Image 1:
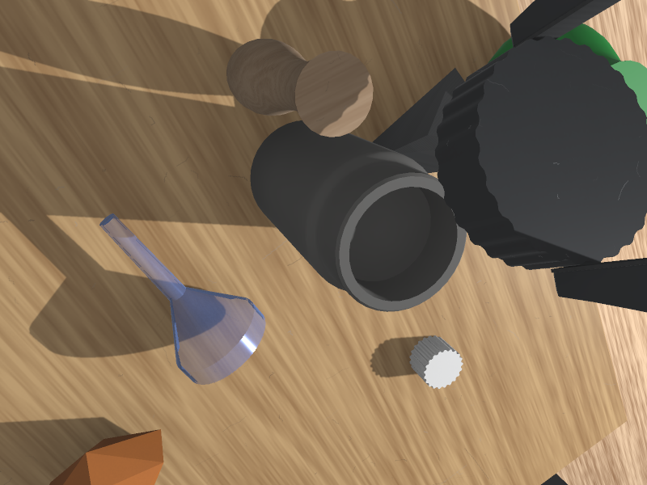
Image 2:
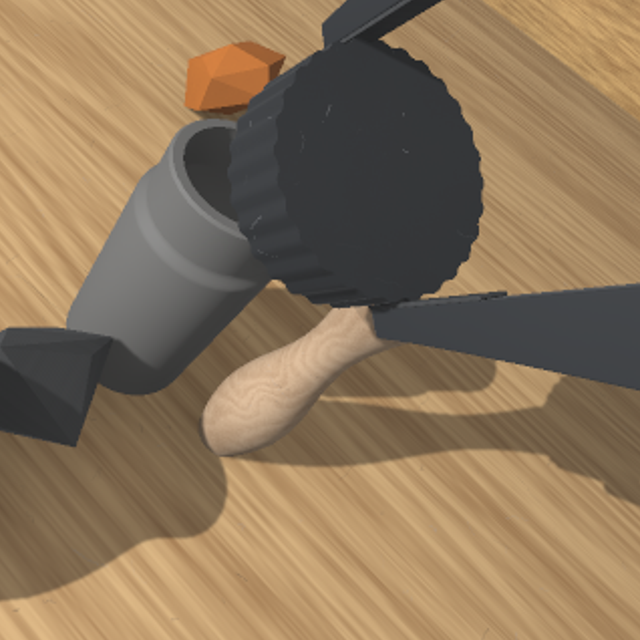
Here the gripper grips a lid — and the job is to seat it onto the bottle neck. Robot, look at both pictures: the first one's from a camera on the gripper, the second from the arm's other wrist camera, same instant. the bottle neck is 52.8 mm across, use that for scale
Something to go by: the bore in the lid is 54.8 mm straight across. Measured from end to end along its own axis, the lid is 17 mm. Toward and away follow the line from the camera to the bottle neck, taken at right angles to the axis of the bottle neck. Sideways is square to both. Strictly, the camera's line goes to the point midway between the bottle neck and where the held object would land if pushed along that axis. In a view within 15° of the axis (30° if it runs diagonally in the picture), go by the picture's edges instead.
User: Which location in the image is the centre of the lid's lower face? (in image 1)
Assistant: (525, 165)
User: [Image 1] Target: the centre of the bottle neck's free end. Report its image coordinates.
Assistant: (405, 245)
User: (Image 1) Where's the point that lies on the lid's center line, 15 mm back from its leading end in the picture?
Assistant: (565, 150)
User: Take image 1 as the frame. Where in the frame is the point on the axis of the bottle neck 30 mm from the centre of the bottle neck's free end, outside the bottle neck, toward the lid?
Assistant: (451, 277)
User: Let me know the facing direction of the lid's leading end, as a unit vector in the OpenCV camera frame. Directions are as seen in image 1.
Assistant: [-0.37, 0.12, 0.92]
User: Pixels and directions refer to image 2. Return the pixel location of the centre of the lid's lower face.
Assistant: (332, 187)
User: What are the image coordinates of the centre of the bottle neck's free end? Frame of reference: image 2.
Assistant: (244, 175)
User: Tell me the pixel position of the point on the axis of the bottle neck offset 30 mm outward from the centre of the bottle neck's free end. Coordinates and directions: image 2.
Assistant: (294, 107)
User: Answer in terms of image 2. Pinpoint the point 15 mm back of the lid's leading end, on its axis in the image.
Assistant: (378, 170)
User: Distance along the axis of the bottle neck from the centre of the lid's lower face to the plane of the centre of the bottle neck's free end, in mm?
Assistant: 39.1 mm
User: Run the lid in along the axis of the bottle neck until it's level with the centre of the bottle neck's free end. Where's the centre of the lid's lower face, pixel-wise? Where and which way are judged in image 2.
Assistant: (253, 273)
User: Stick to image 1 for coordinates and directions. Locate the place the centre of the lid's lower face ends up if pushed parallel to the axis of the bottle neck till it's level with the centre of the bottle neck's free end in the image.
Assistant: (449, 141)
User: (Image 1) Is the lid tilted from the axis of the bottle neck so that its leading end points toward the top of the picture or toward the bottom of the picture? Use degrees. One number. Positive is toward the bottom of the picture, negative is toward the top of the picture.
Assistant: 24
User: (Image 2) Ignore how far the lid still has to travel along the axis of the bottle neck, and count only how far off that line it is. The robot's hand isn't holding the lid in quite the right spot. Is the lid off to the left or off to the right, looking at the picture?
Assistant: It's off to the right.
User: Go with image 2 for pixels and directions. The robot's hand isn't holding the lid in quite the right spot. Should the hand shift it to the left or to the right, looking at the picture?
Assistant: It should shift it to the left.
